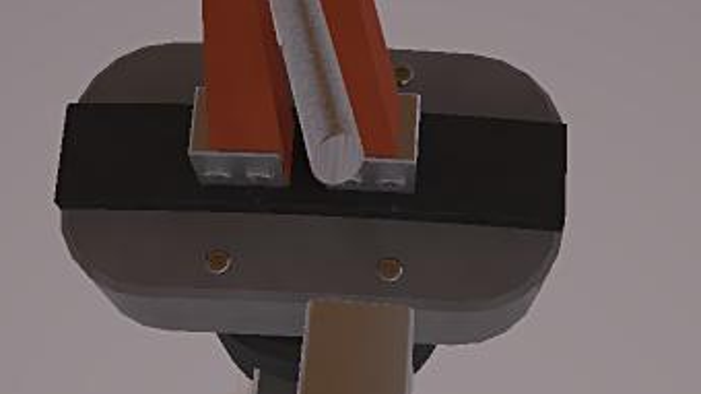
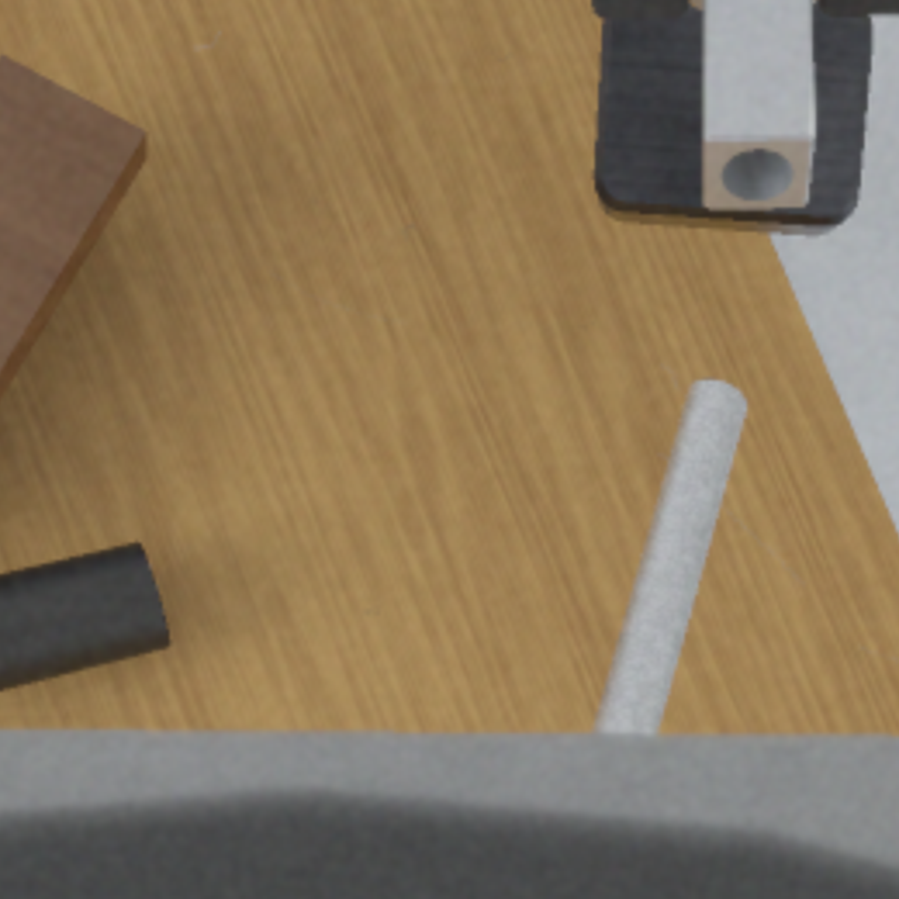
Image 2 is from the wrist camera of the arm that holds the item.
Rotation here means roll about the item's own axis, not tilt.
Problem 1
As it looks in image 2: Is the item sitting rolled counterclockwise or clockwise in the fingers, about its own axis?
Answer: Counterclockwise
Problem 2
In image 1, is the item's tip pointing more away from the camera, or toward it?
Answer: Toward
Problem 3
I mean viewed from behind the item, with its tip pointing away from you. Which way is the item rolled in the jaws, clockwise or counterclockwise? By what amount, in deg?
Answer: 3.9° counterclockwise
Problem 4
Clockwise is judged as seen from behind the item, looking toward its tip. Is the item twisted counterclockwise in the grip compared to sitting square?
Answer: Yes
